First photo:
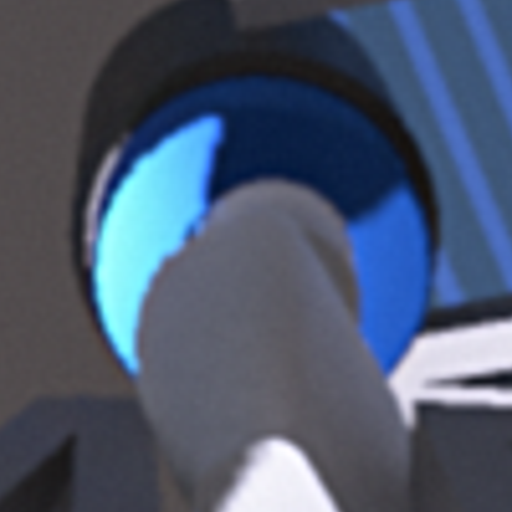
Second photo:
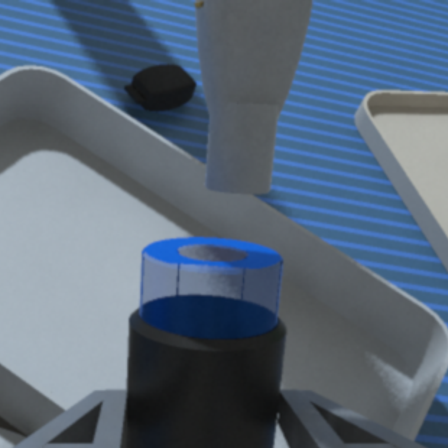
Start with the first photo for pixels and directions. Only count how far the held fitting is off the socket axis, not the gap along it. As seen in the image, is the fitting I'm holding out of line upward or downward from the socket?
upward
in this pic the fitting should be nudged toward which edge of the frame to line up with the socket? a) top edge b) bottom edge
b
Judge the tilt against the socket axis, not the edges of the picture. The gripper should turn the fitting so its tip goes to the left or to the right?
So the tip goes to the left.
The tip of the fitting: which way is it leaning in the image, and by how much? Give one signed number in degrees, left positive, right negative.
-2.1°
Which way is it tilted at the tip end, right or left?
right
